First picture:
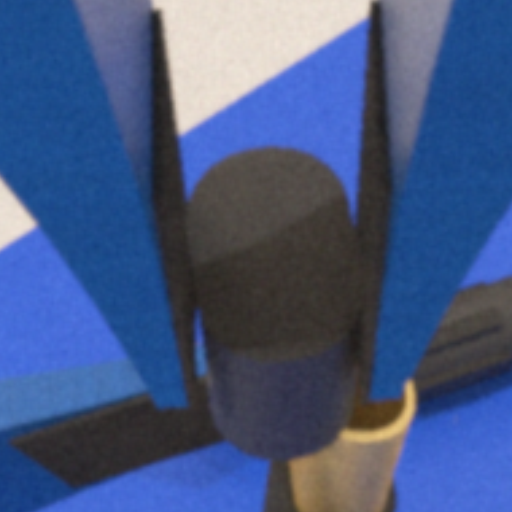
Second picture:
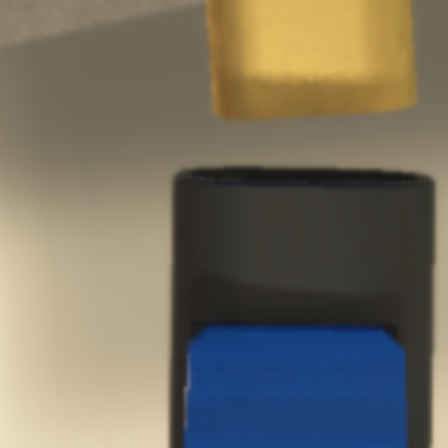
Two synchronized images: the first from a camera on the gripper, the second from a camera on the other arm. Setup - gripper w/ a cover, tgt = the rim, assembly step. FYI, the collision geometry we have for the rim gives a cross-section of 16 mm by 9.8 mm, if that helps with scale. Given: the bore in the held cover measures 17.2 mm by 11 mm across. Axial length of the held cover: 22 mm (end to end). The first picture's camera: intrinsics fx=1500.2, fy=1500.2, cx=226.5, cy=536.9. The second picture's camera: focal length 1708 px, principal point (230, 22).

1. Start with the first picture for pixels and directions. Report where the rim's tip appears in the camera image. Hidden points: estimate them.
(358, 368)
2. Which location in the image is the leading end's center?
(277, 365)
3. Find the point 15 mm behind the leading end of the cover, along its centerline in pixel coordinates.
(275, 290)
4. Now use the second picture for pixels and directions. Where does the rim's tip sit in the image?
(315, 107)
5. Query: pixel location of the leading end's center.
(304, 174)
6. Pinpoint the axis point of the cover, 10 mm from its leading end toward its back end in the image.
(301, 308)
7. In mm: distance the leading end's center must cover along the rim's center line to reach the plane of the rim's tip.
3.8 mm
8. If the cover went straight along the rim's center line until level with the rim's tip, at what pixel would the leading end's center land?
(300, 124)
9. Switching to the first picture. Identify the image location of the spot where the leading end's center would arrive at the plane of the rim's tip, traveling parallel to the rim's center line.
(274, 385)
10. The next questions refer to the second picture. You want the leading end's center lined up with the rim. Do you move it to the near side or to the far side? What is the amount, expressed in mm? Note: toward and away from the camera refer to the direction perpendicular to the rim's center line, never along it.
far side, 8.3 mm
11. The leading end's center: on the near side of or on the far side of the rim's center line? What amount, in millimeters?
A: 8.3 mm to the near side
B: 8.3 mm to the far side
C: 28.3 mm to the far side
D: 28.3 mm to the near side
A
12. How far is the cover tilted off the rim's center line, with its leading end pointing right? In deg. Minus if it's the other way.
5
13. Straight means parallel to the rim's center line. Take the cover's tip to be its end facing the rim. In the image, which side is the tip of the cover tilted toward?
Right
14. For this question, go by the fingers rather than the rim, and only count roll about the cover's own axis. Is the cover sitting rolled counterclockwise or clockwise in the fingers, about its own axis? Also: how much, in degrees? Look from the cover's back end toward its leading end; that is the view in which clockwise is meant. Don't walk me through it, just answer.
counterclockwise, 6°
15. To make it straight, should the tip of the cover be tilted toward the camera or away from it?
The tip should be tilted 5° toward the camera.
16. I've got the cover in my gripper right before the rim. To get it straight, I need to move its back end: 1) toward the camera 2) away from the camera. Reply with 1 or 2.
2
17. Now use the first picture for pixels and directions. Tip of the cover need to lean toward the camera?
Yes
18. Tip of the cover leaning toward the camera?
No
